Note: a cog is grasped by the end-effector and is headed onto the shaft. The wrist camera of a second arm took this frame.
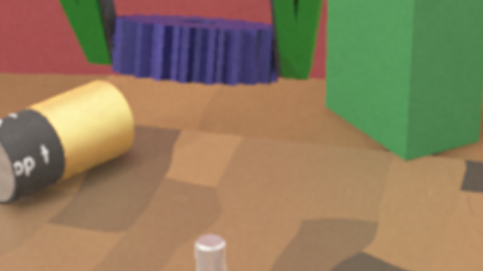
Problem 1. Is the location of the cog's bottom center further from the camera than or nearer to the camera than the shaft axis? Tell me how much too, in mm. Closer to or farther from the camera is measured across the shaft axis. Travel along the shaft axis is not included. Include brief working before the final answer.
Bottom at [194, 75], shaft at [210, 240]
Gap along the axis ≈ 27.5 mm
Pushed straight on, it lands at [199, 216]
Its miss has a component of 24.9 px further from the camera
Scale that way ≈ 2.75 px/mm
Offset = 24.9 / 2.75 = 9.1 mm
Final answer: Further, 9.1 mm

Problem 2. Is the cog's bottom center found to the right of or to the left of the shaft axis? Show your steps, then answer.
Bottom at [194, 75], shaft at [210, 240]
Gap along the axis ≈ 27.5 mm
Pushed straight on, it lands at [199, 216]
Its miss has a component of 10.5 px to the left
Scale that way ≈ 5.63 px/mm
Offset = 10.5 / 5.63 = 1.9 mm
Final answer: Left

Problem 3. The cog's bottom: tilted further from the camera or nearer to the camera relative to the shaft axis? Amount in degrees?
Nearer, 17°
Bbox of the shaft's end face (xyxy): [195, 233, 225, 248]
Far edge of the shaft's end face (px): [210, 233]
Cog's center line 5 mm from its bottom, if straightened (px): [194, 47]
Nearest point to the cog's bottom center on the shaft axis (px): [206, 96]
